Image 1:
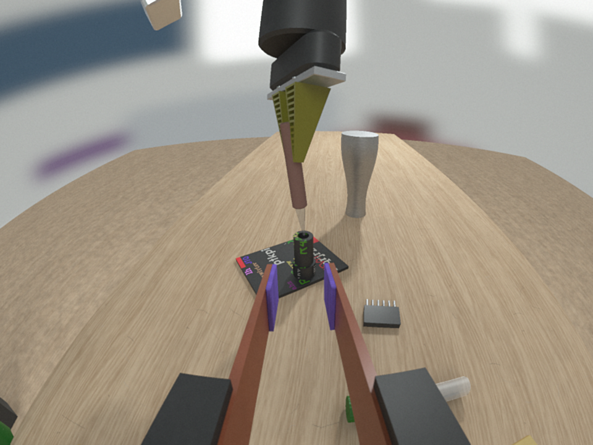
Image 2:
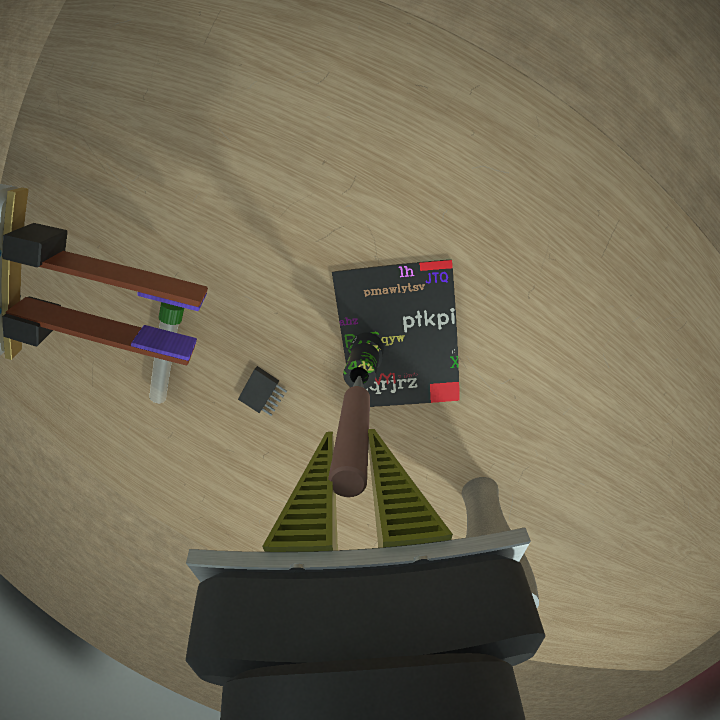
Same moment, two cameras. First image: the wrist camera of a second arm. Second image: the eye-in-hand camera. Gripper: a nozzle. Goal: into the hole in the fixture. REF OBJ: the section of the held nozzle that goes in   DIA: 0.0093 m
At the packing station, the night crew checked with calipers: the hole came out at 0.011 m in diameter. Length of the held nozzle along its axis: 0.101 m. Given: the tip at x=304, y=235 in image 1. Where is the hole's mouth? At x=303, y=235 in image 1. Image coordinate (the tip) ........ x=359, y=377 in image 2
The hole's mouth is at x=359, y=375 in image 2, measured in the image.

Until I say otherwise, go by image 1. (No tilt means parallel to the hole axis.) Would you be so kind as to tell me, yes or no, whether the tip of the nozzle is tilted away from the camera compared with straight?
No
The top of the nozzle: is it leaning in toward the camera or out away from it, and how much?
Out away from the camera, 3 degrees
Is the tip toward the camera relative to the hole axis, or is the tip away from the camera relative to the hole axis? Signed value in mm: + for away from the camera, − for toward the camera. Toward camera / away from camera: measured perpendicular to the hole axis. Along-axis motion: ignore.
0.4
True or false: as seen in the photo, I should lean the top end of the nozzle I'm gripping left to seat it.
False
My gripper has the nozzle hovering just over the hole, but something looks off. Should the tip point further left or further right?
Further left.
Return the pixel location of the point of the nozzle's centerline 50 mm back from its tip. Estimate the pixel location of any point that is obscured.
x=296, y=183
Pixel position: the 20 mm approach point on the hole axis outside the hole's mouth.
x=302, y=216
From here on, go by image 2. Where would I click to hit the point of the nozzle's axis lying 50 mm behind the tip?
x=354, y=416
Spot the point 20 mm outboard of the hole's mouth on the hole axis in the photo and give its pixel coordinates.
x=354, y=391
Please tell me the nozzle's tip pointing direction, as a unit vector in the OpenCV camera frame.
[0.04, -0.31, 0.95]
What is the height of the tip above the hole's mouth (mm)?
0.3 mm
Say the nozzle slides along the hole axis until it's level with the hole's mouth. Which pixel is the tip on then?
x=359, y=377
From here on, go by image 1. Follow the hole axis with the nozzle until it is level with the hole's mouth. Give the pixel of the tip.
x=304, y=235
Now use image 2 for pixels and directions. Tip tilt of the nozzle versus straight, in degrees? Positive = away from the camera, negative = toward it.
+5°
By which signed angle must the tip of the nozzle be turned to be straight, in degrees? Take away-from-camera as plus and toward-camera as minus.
-5°
